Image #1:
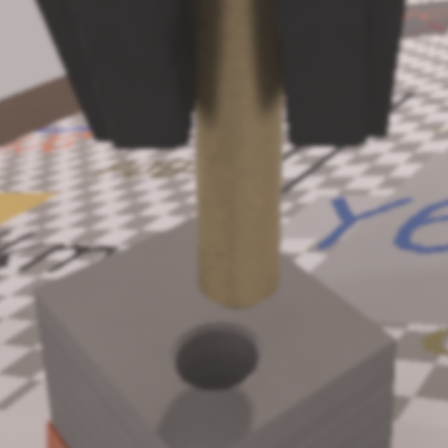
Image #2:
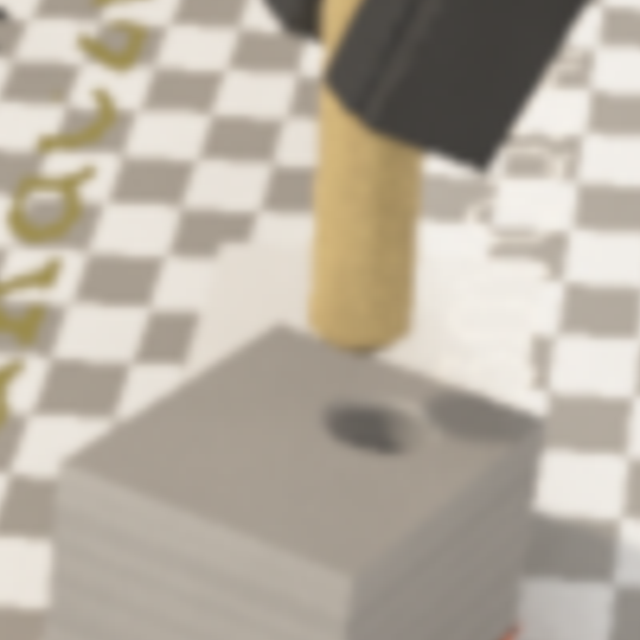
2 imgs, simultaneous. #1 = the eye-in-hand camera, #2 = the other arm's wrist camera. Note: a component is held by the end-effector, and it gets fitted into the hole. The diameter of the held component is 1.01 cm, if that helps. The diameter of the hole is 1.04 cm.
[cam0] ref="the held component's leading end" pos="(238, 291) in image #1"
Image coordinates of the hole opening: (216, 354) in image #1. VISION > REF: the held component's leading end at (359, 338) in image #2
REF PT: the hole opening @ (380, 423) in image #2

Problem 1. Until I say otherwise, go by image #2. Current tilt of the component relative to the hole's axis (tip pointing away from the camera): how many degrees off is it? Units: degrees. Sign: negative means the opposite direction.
0

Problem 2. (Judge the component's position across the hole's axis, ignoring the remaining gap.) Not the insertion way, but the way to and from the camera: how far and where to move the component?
2 mm closer to the camera

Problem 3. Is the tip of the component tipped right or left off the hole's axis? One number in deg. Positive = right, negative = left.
3

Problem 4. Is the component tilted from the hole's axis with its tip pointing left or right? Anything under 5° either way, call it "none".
none
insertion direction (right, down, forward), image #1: [0.00, 0.93, 0.37]
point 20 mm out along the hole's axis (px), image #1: (210, 217)
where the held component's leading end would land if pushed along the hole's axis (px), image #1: (240, 342)
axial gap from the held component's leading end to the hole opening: 8 mm
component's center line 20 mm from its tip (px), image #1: (239, 143)
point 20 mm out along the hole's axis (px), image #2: (405, 234)
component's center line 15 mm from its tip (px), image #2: (368, 192)
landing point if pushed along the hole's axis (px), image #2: (350, 411)

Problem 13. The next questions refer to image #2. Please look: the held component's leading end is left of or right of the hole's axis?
left
